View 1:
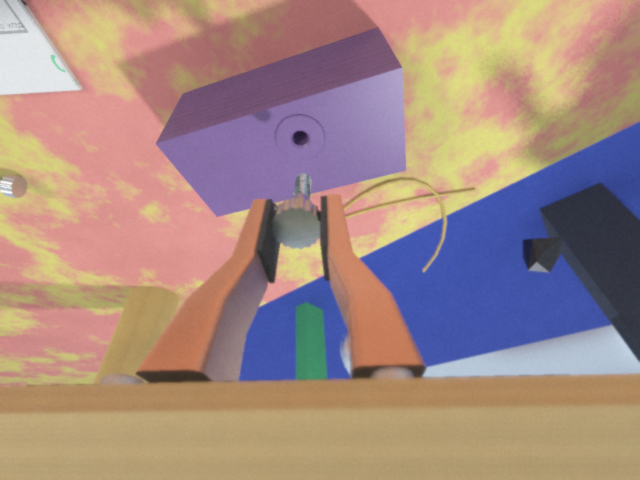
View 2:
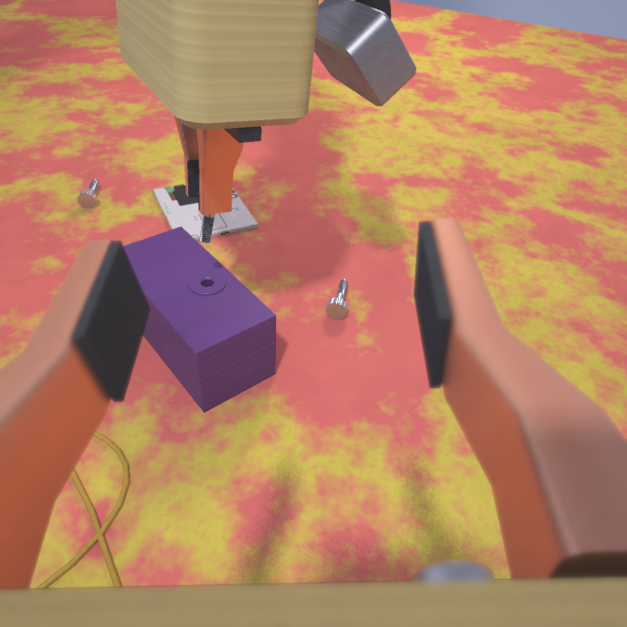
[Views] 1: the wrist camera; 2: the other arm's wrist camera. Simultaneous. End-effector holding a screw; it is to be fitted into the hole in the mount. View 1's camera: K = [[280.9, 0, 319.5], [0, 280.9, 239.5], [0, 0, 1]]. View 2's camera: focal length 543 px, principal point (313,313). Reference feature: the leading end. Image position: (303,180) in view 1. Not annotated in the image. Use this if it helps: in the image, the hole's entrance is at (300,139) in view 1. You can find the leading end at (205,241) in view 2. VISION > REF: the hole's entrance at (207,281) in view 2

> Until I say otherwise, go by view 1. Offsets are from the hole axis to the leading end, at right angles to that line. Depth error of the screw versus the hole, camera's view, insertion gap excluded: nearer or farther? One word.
nearer
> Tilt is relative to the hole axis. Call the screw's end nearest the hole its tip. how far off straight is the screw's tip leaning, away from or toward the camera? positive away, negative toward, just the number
+14°
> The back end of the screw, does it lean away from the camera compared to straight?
No
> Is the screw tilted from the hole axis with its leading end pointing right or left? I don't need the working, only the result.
right
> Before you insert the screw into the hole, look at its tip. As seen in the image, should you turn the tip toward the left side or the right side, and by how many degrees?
The left side, 5 degrees
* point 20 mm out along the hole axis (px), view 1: (300,168)
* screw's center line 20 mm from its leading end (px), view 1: (299,208)
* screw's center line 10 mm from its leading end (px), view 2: (207,224)
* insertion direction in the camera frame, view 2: [-0.05, 0.74, 0.67]
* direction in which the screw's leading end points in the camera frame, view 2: [-0.24, 0.82, 0.52]
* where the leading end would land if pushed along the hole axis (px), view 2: (209,282)
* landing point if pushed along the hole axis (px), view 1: (302,137)
